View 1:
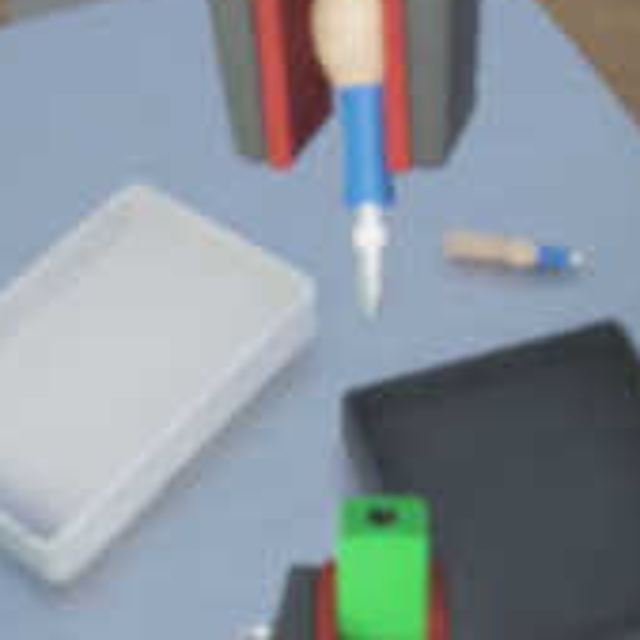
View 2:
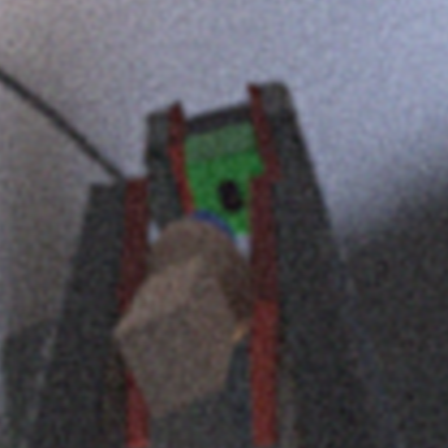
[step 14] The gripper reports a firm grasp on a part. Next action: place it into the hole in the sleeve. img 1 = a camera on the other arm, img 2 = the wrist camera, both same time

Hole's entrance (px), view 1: (382, 516)
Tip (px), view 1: (373, 312)
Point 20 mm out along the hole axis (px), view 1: (382, 337)
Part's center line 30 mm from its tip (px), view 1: (362, 28)
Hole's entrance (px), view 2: (230, 196)
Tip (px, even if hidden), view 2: (221, 233)
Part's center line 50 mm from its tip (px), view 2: (181, 330)
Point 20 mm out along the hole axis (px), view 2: (234, 250)
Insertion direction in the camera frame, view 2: [-0.01, -0.22, 0.98]
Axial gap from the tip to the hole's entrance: 22 mm
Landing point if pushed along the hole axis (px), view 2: (218, 176)
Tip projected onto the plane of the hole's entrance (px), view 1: (374, 505)
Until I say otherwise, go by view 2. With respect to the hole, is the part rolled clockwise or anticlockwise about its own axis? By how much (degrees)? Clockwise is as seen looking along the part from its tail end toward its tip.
Can't tell exactly from this view: somewhere between 5 deg anticlockwise and 35 deg anticlockwise. A closer look or another angle would help.
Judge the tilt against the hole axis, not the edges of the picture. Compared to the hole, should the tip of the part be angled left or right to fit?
Left.
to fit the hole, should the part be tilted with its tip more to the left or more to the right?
left
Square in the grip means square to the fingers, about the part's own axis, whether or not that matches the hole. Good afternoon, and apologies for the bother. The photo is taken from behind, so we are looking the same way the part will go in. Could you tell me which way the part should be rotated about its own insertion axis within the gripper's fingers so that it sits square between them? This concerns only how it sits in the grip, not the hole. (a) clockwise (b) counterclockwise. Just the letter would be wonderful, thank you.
a
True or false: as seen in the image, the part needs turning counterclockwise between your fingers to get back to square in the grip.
False
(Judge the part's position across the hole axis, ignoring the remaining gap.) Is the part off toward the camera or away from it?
toward
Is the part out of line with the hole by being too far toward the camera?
Yes
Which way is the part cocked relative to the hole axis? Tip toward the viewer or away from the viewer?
Away
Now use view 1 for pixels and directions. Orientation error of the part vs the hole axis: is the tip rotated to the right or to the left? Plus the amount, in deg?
Right, 2 deg
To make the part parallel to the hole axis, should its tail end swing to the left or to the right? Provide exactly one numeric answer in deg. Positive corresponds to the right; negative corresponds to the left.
2
